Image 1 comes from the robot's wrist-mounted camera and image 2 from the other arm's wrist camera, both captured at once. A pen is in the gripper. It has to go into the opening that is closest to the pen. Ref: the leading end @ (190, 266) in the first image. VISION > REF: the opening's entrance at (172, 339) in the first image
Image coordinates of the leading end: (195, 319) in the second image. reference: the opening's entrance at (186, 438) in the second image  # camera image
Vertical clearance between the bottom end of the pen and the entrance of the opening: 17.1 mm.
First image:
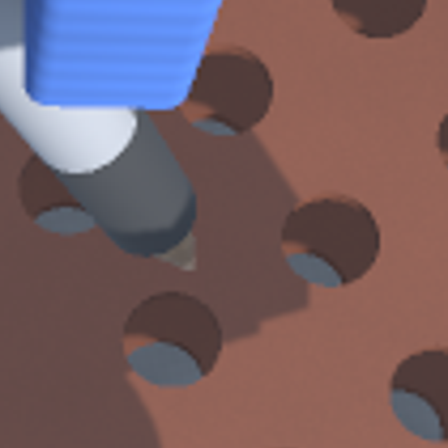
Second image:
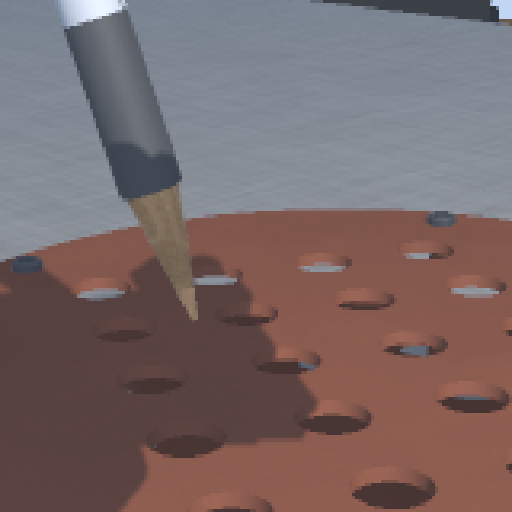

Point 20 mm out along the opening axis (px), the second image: (181, 308)
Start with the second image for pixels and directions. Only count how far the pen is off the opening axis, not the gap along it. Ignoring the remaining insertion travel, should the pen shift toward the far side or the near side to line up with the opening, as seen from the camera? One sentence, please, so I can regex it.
It should shift toward the near side.
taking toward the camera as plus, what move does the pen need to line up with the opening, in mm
+3.0 mm
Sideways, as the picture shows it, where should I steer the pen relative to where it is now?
Further left
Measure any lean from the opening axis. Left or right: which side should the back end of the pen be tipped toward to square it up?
Right
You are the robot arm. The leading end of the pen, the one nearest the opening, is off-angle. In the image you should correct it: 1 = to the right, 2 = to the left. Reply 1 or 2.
2
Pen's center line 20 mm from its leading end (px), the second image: (151, 188)
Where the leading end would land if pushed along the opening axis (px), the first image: (178, 311)
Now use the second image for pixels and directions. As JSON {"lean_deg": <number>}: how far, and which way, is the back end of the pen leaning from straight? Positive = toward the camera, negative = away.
{"lean_deg": -4}
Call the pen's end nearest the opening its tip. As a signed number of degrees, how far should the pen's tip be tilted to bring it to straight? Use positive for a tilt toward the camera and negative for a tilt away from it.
-4°
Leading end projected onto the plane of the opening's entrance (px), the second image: (198, 429)
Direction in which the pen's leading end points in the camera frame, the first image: [0.29, 0.10, 0.95]
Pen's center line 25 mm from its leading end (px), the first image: (138, 194)
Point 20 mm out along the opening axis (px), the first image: (186, 289)
